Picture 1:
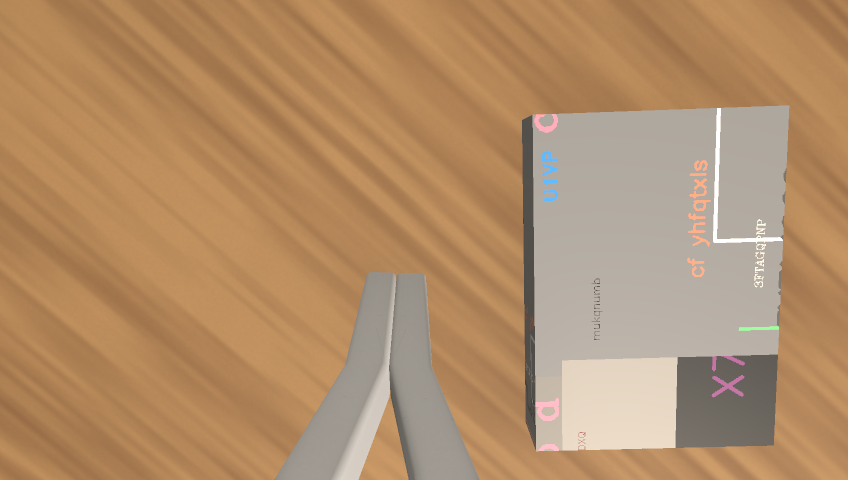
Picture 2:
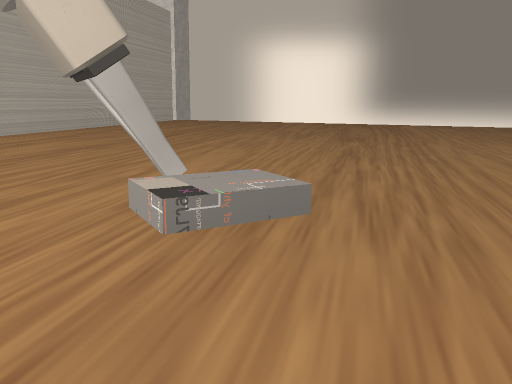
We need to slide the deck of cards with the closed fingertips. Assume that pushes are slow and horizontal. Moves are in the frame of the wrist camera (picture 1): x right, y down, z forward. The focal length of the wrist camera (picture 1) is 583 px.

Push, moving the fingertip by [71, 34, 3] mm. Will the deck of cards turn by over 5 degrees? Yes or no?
Yes
